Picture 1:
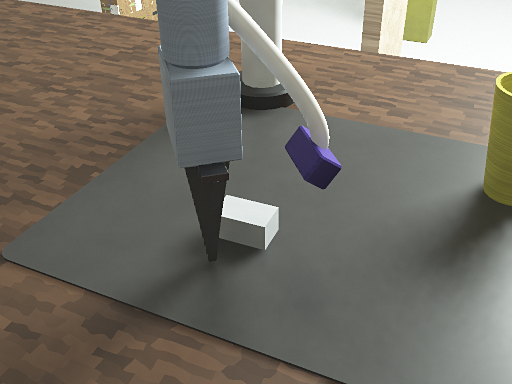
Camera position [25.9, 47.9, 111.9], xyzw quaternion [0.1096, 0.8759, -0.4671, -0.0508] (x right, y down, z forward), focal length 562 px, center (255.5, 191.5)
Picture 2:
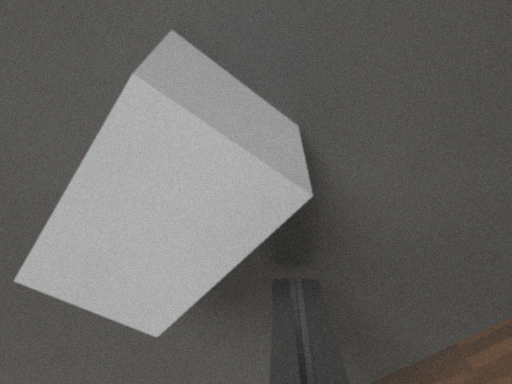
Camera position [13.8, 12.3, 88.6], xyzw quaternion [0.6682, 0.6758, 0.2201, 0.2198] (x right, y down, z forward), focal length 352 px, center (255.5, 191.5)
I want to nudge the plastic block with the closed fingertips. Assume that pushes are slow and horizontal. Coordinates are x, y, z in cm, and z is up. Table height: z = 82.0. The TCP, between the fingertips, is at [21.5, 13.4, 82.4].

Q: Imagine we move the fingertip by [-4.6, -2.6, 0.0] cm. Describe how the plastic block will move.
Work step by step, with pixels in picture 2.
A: The push goes from [294, 284] to [176, 128].
In picture 2, it goes mostly up.
The center of mass is at [163, 199]. Projected to the push's height, it's at [171, 177].
The push's line passes right of the center of mass.
Pushing up, right of the center of mass, turns it counterclockwise.
Answer: It slides, and turns counterclockwise by about 40° (seen from above).

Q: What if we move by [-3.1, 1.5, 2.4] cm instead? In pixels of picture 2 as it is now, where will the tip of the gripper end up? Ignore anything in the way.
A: [412, 280]
